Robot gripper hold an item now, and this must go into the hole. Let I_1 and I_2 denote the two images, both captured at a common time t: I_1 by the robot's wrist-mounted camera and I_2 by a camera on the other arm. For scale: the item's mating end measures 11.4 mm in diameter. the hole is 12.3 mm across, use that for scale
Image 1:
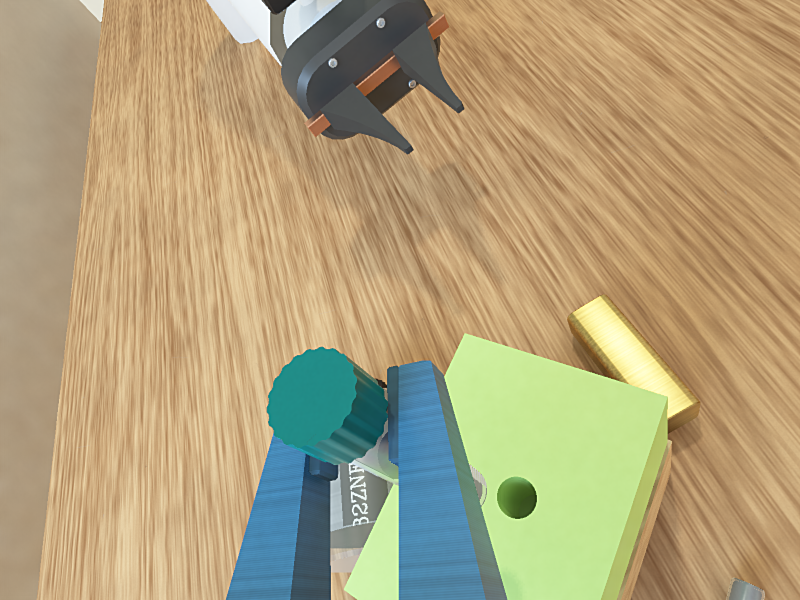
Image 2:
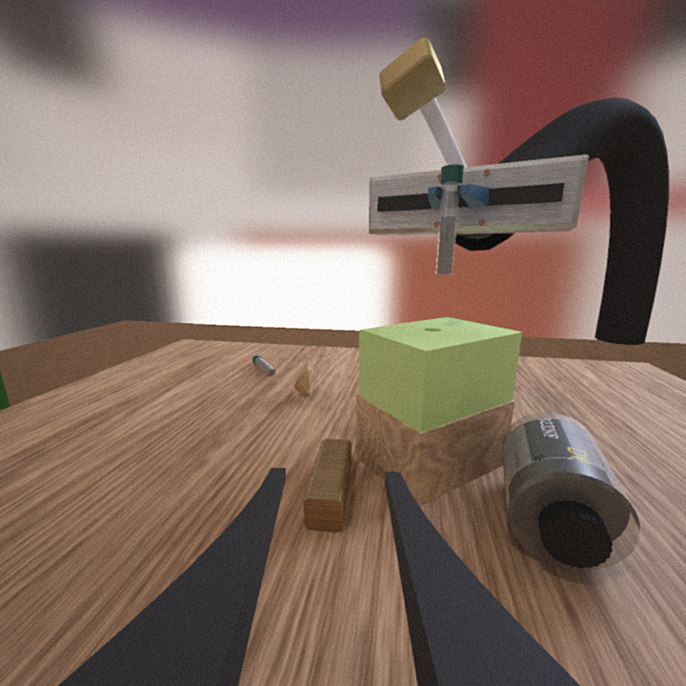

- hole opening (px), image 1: (516, 497)
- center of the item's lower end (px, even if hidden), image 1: (465, 490)
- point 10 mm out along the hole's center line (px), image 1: (508, 491)
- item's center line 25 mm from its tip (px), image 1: (428, 467)
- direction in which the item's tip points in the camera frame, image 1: [0.40, 0.47, 0.79]
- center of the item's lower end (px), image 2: (444, 274)
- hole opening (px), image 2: (432, 329)
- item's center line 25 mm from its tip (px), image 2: (446, 238)
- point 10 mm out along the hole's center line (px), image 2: (433, 316)
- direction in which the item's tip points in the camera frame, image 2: [0.00, 0.96, 0.27]
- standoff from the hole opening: 40 mm
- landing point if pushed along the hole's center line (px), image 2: (439, 329)
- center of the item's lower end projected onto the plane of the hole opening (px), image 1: (505, 515)

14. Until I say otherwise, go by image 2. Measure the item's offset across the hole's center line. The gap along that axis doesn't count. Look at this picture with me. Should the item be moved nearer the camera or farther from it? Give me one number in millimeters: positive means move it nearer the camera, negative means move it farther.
+4 mm

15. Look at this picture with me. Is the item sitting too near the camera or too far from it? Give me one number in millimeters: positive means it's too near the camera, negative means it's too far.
-4 mm

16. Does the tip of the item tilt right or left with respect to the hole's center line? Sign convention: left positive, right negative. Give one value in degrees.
0

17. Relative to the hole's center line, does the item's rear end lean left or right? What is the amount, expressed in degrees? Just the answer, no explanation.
0°

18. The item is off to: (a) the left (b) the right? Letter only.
b

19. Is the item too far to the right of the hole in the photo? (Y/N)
Y

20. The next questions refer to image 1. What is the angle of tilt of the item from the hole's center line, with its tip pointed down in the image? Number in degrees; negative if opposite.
0
